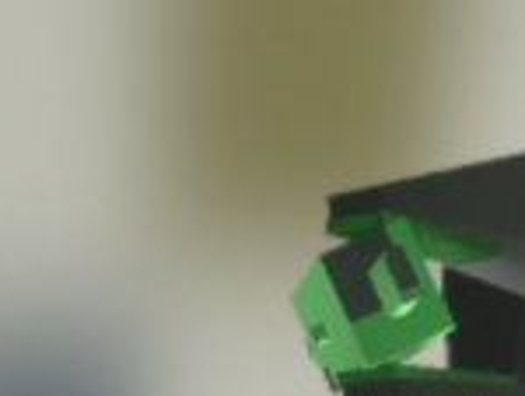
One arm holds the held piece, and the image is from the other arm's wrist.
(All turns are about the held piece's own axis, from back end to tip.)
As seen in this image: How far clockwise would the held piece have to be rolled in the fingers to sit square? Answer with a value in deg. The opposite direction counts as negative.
+19.7

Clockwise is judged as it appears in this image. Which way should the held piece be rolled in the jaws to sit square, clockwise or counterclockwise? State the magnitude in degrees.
Clockwise, 19.7°
